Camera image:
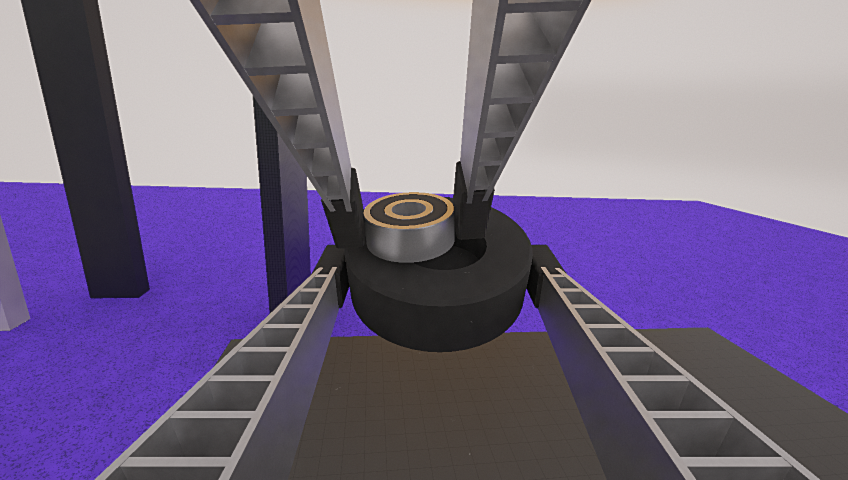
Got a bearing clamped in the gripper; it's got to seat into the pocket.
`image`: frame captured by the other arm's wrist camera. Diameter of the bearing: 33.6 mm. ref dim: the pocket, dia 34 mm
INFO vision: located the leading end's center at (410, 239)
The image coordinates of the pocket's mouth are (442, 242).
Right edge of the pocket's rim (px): (486, 242)
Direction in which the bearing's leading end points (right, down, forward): [0.04, 0.88, 0.48]
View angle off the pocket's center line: 55 deg
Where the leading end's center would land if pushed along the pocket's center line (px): (410, 243)
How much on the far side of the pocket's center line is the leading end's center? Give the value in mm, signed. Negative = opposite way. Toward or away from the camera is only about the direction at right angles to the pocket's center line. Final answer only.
-0.8
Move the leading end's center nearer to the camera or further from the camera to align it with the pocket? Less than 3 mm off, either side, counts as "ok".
ok
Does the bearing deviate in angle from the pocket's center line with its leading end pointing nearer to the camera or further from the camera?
Nearer
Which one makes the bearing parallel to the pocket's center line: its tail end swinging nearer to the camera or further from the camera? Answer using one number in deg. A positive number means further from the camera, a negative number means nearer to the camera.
-6
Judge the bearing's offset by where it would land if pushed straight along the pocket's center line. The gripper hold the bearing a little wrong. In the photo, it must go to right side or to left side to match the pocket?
Right side
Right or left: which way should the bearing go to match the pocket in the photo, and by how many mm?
Right, 12.3 mm
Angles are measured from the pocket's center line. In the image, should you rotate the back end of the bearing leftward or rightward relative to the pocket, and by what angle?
Rightward, 2°
